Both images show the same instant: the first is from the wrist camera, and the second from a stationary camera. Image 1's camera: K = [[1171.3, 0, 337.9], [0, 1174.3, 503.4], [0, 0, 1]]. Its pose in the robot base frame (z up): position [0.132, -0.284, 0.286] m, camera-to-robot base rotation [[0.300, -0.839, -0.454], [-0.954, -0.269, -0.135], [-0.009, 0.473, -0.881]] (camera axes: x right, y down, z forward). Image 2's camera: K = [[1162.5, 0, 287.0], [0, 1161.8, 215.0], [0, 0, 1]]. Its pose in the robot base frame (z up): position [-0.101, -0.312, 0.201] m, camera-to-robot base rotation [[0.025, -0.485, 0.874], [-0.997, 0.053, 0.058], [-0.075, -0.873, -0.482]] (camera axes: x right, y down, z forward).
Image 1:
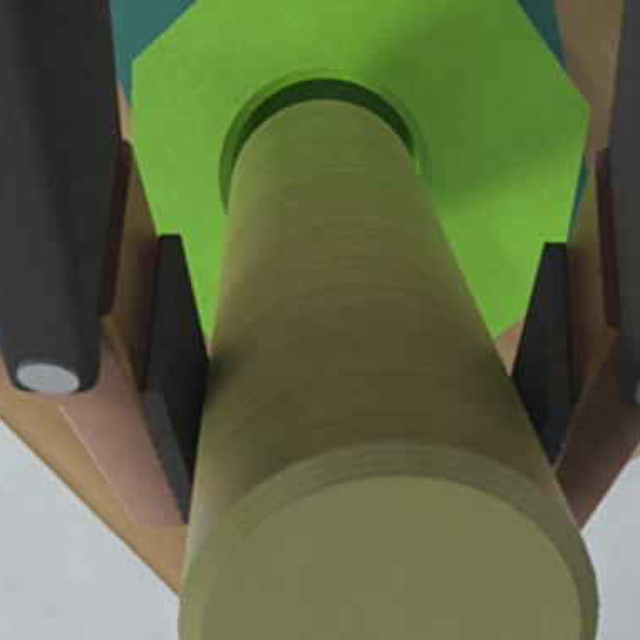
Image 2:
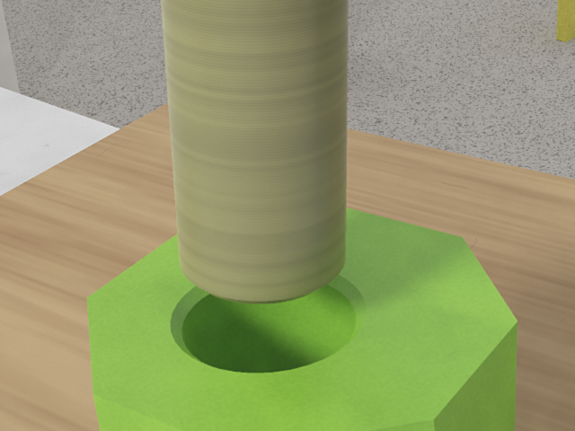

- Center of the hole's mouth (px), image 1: (325, 180)
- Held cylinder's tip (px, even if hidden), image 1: (323, 194)
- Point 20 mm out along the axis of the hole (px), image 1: (322, 208)
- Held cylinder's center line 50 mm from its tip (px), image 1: (338, 291)
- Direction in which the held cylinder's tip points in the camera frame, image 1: [-0.05, -0.48, 0.87]
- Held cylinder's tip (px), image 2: (262, 263)
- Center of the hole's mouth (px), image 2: (268, 313)
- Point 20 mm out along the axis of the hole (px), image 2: (259, 223)
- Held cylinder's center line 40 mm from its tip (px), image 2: (256, 64)
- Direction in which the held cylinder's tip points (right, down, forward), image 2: [0.02, 0.88, 0.48]
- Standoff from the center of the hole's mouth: 11.1 mm
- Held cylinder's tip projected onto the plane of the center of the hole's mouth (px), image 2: (267, 313)
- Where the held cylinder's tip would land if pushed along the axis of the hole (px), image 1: (325, 179)
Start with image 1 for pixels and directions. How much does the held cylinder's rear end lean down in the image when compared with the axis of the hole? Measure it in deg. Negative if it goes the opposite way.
1
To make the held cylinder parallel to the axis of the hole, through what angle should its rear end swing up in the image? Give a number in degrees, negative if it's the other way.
1
